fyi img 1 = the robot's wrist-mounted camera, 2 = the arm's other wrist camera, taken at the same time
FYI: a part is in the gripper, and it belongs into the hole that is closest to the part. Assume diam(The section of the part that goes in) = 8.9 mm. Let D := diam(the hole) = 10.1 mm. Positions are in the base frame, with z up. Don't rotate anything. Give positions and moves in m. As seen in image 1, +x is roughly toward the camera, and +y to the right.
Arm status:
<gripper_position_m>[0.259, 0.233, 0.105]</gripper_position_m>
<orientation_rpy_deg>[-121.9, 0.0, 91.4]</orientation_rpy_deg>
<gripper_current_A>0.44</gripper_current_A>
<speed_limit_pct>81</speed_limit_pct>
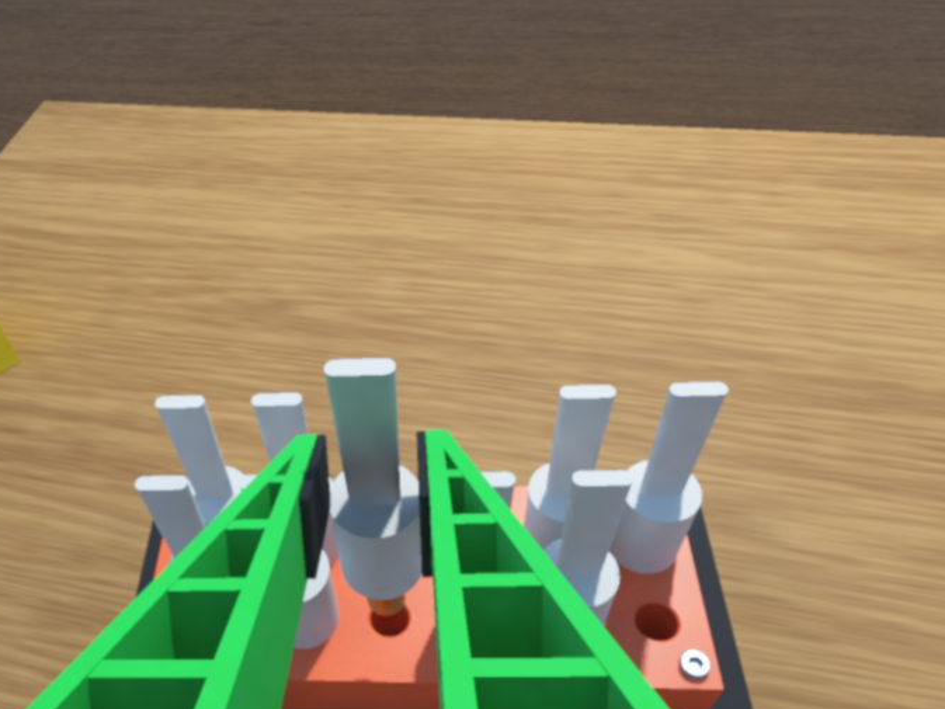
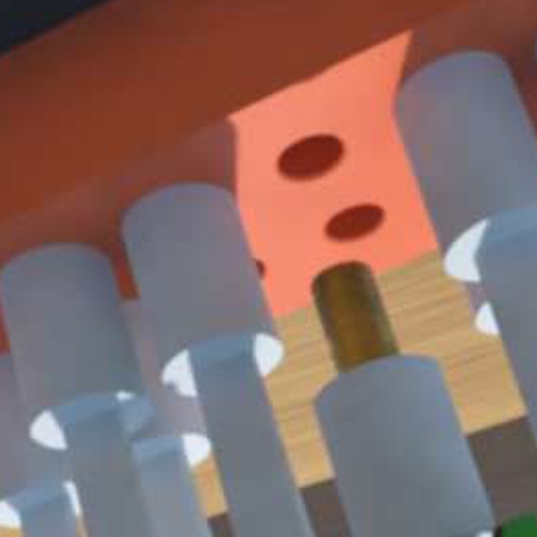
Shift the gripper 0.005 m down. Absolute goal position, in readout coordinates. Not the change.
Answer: [0.259, 0.233, 0.100]
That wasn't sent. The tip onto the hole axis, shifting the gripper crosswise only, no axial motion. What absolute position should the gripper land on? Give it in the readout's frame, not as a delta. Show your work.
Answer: Now at [0.259, 0.233, 0.105]
Move by [-0.006, -0.001, 0.000]
x: 0.259 - 0.006 = 0.253
y: 0.233 - 0.001 = 0.232
z: 0.105 + 0.000 = 0.105
So: [0.253, 0.232, 0.105]
